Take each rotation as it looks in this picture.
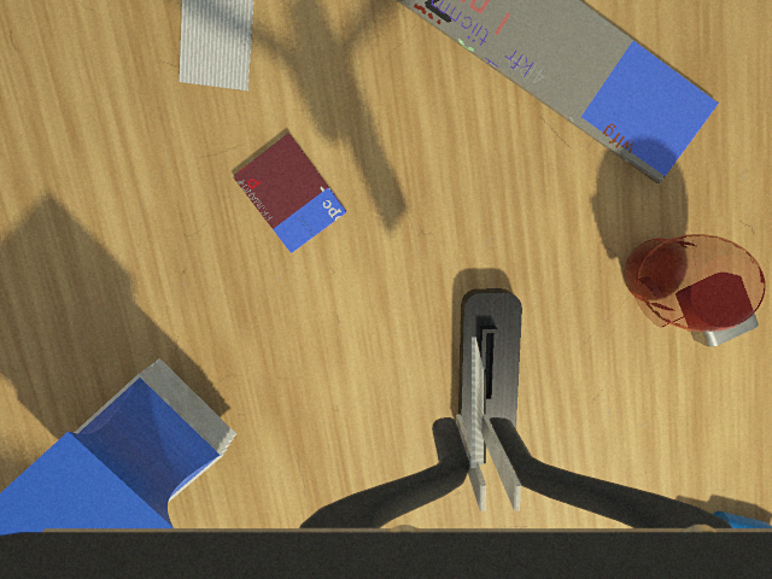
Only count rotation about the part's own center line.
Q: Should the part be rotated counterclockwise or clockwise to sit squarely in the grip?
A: counterclockwise
